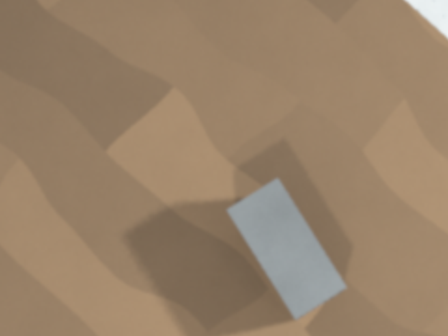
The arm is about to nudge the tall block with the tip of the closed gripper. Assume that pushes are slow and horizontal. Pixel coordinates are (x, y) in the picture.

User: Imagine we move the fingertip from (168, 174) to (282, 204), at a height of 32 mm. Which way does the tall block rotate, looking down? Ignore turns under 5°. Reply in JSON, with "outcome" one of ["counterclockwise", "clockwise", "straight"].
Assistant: {"outcome": "clockwise"}
